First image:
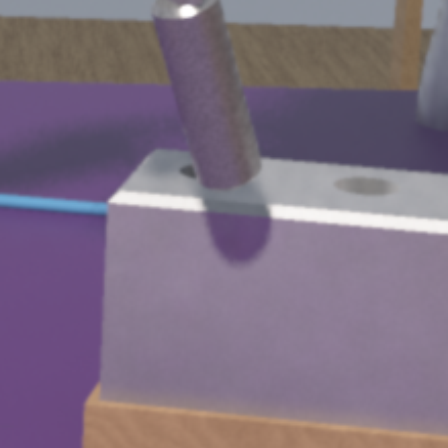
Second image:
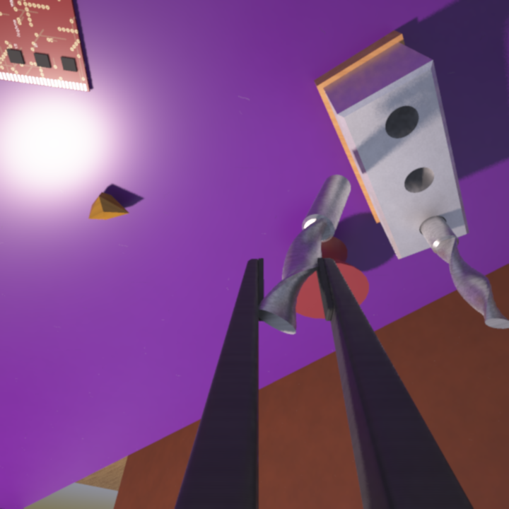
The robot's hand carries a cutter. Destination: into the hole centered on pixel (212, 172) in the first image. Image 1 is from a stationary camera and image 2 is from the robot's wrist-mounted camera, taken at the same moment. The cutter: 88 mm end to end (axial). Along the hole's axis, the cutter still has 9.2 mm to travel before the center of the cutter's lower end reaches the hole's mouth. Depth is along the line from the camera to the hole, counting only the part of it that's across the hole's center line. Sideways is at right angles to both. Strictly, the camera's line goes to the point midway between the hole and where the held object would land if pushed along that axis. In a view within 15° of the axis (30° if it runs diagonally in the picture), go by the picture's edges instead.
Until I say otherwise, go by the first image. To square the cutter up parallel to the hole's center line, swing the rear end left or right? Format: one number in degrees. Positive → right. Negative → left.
+16
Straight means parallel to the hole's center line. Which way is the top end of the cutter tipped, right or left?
It's tipped left.
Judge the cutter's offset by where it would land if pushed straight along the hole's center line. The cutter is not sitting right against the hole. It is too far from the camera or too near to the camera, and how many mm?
Too near to the camera, by 37.0 mm.
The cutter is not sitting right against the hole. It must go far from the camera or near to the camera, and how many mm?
Far from the camera, by 37.0 mm.
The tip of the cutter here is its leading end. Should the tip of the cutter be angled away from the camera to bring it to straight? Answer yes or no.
no
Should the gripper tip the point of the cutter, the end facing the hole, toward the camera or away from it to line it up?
Toward the camera
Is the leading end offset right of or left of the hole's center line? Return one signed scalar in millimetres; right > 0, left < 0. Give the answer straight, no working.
+3.8
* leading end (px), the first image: [231, 176]
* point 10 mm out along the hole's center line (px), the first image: [215, 126]
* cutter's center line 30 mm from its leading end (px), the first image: [195, 41]
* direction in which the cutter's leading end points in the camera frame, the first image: [0.19, 0.87, 0.45]
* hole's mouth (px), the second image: [401, 122]
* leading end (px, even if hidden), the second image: [337, 186]
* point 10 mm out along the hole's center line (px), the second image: [409, 131]
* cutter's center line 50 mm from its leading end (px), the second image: [310, 245]
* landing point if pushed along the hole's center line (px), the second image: [333, 177]
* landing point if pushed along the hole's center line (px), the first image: [228, 222]
